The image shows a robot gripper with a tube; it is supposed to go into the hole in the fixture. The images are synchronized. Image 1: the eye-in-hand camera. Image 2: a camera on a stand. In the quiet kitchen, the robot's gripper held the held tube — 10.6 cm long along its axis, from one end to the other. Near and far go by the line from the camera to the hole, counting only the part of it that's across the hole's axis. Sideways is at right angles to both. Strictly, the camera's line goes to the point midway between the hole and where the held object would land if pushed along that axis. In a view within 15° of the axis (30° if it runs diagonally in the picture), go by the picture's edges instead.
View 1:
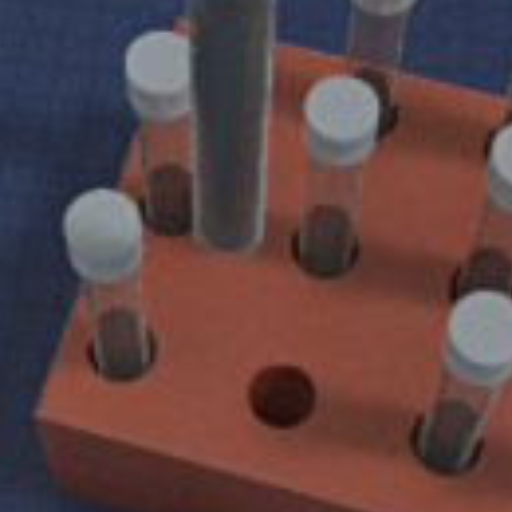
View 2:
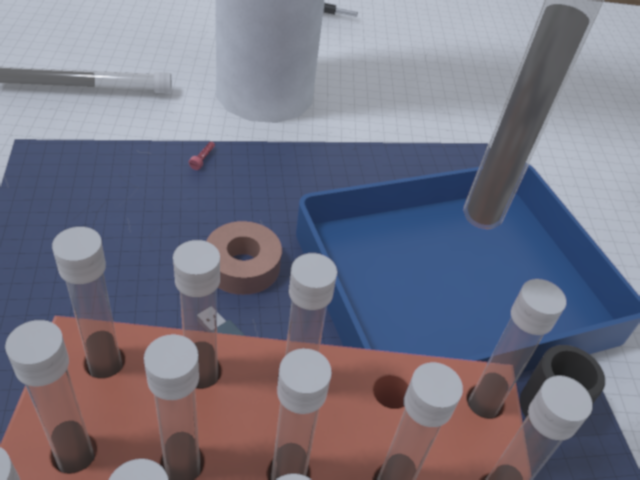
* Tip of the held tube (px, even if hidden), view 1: x=228, y=230
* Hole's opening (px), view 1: x=281, y=395
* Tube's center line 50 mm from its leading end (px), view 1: x=230, y=50
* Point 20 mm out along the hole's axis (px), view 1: x=284, y=358
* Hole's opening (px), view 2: x=392, y=391
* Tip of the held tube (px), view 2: x=482, y=215
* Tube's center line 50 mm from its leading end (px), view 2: x=551, y=53
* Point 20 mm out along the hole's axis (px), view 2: x=403, y=359
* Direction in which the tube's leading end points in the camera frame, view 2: [-0.12, 0.66, 0.75]
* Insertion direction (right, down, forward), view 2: [-0.11, 0.68, 0.72]
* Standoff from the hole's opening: 82.1 mm
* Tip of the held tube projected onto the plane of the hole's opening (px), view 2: x=418, y=380
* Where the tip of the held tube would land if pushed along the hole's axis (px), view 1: x=228, y=408
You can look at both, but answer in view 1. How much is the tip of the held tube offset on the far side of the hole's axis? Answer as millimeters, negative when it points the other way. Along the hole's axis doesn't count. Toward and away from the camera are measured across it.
-3.3
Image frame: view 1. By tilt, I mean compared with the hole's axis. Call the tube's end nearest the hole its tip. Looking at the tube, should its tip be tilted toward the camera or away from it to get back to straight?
away
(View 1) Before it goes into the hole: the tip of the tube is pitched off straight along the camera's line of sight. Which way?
Toward the lens
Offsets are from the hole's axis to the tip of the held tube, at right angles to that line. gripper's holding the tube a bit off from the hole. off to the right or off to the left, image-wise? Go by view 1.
to the left
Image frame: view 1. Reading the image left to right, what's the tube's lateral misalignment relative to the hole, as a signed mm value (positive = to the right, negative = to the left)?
-10.4 mm
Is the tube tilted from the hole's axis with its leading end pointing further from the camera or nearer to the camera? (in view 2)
Further
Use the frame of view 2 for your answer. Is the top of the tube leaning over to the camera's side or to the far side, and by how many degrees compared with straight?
To the camera's side, 2 degrees.
